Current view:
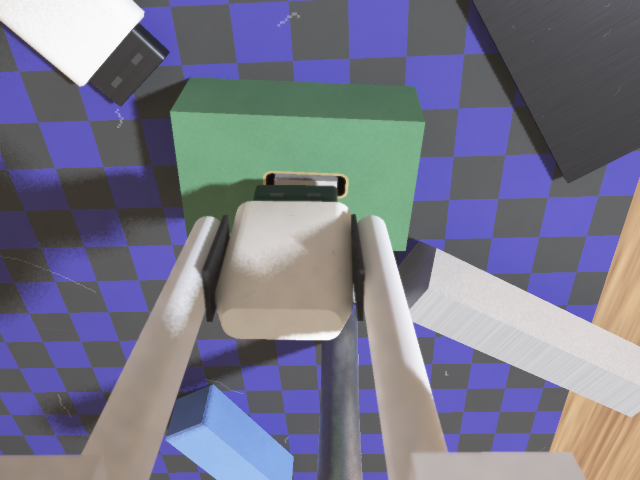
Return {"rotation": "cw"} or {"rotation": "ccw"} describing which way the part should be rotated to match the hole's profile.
{"rotation": "cw"}
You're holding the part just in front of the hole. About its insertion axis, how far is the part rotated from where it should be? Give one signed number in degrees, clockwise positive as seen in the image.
-2°
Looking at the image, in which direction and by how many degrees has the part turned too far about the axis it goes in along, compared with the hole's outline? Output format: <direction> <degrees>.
counterclockwise 2
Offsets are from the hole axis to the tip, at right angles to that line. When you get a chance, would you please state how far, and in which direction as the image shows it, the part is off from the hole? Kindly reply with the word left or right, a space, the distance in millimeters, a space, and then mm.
left 2.1 mm
